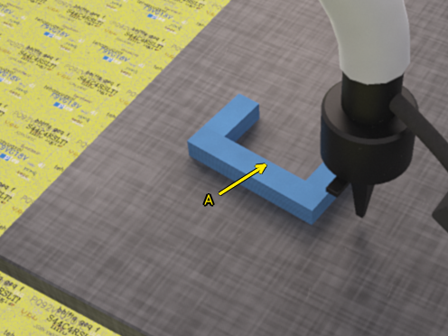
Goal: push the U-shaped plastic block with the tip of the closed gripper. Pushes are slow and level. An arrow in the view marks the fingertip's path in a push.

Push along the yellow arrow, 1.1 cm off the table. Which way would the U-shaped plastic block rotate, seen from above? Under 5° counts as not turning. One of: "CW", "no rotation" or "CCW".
no rotation

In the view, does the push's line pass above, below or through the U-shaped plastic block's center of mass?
Through it

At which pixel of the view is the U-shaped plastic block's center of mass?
[267, 162]

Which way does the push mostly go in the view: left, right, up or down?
right

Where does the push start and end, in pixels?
From [220, 193] to [264, 165]
